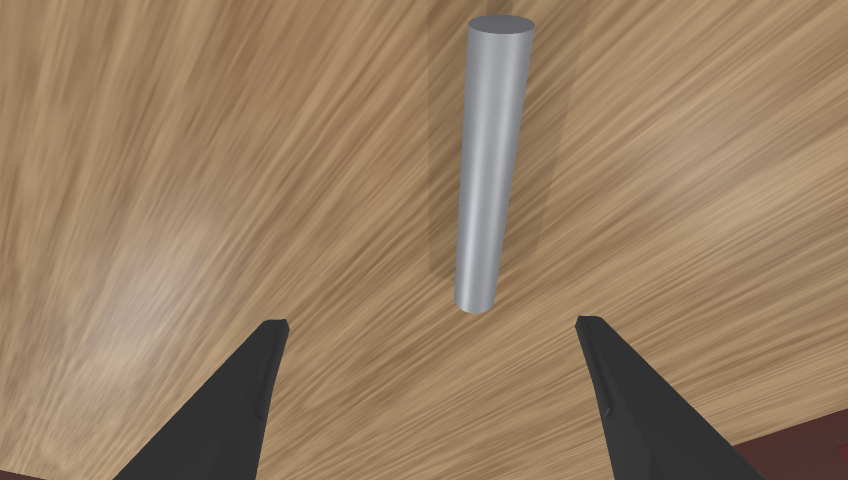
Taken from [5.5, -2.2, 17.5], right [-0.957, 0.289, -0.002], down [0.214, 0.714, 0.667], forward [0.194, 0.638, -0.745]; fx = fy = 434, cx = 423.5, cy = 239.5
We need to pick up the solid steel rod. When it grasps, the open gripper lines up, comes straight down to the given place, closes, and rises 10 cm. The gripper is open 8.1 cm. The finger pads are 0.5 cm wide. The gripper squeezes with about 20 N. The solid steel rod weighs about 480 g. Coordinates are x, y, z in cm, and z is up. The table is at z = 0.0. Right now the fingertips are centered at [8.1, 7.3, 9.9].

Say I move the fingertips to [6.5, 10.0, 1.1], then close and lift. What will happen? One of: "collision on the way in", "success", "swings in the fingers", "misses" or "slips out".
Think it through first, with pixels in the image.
Open fingertips: [393, 197] and [567, 195]
Their height above the table: 1.1 cm
Way in: clear.
The fingers overlap it by 1.2 cm from their tips.
Width at the pads: 2.3 cm
Once gripped, the pads press on it head-on.
Weight: about 480 g
Center of mass: [484, 194], 0.2 cm horizontally from the middle of where it's gripped
The pads can hold that.
Answer: success

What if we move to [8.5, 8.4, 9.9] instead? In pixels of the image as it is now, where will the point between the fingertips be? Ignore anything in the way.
[429, 345]

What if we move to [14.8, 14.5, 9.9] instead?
[325, 452]

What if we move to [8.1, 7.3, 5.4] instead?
[431, 219]

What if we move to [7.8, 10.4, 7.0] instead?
[462, 305]

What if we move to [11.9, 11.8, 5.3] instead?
[376, 312]

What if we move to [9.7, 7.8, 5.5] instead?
[391, 239]

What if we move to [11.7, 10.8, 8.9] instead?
[363, 372]

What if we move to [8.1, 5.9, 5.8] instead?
[417, 193]
